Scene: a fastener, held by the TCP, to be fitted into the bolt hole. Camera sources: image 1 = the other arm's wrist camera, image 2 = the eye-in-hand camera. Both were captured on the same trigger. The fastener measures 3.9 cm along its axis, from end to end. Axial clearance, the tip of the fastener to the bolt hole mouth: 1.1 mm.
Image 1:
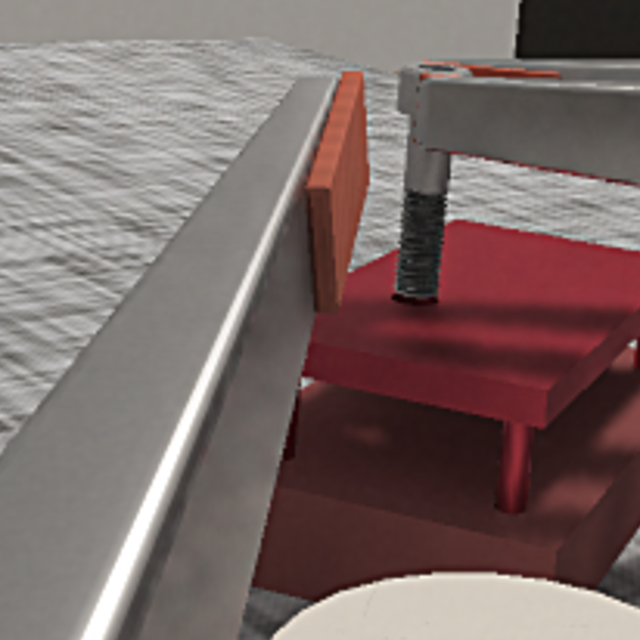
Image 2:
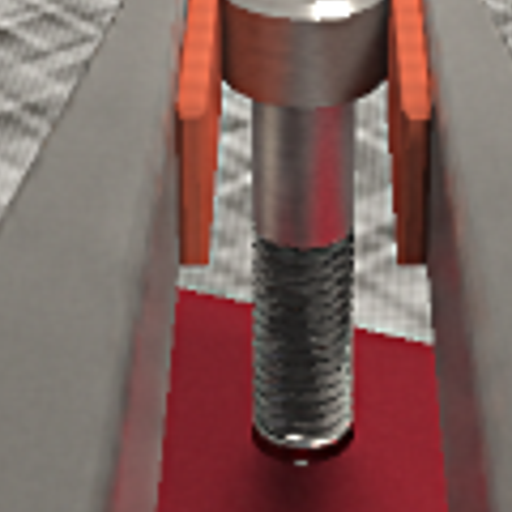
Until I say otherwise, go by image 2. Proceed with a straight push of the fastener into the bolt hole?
Yes. It's lined up and straight, so guide it straight in.
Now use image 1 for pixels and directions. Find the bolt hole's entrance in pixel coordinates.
(415,298)
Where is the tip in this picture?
(416,292)
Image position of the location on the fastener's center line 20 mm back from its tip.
(426,179)
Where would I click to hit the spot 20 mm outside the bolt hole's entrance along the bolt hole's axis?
(425,186)
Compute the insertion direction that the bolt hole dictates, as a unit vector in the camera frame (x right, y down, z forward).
[-0.11, 0.97, 0.19]
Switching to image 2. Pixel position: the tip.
(302,421)
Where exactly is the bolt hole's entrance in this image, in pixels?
(302,432)
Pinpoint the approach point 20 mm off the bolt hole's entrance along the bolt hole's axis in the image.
(302,217)
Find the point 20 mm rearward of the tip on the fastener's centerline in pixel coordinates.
(303,205)
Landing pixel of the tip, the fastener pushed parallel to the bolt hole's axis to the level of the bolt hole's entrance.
(302,433)
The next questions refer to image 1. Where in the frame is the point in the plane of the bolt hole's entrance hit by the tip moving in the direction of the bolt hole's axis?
(415,298)
